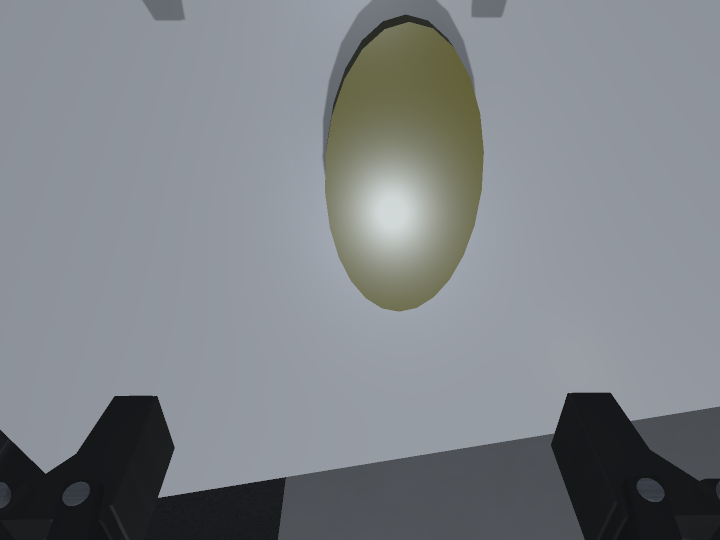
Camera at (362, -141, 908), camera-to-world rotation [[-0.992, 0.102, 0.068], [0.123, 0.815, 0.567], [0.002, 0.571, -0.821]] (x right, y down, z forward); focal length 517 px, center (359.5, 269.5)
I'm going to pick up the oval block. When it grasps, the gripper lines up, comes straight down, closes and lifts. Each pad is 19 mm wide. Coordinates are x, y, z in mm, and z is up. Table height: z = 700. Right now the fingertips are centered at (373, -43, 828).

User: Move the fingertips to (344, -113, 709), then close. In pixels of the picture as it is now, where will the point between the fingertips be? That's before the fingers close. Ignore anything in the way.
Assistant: (420, 2)

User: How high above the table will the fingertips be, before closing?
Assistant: 9 mm

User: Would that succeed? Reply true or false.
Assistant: false
